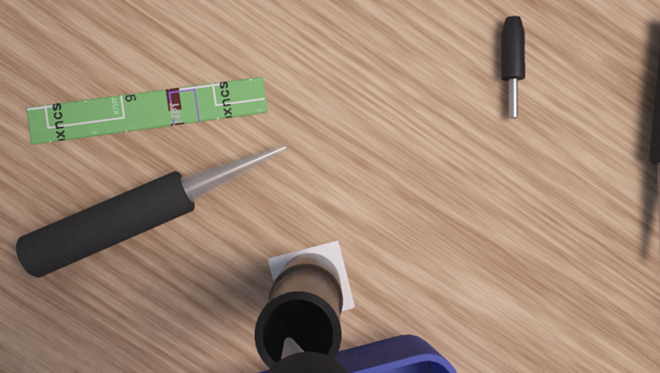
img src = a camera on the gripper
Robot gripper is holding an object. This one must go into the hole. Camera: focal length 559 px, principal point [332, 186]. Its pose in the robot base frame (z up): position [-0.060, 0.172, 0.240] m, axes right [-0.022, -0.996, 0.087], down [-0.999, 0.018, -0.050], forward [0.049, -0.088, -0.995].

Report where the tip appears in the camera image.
[288, 341]
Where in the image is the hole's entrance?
[298, 334]
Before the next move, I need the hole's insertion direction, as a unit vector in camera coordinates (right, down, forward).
[-0.01, 0.03, 1.00]
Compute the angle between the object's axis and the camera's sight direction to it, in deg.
14
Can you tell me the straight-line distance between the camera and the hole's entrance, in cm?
15.1 cm
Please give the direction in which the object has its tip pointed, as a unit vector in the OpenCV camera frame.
[-0.15, 0.04, 0.99]
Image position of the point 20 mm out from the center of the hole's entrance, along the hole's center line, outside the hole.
[293, 355]
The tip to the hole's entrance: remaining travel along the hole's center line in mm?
Hard to tell from nearly end-on: roughly 0 to 15 mm. A look from the side would settle it.
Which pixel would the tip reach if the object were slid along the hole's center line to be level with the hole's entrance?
[289, 339]
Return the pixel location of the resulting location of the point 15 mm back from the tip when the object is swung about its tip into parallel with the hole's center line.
[284, 358]
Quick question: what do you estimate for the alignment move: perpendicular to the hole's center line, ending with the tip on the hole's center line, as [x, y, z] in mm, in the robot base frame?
[1.2, -2.2, 0.2]
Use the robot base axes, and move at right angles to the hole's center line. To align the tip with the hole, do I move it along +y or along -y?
-y
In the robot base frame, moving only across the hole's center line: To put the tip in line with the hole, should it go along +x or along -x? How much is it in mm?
1.2 mm +x
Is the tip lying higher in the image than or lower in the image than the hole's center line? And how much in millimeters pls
1.2 mm lower
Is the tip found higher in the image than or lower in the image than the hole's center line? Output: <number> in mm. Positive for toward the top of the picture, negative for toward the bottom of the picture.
-1.2
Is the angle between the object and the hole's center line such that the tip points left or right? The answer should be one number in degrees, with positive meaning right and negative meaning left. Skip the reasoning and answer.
-8
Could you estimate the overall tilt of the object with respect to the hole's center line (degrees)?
8
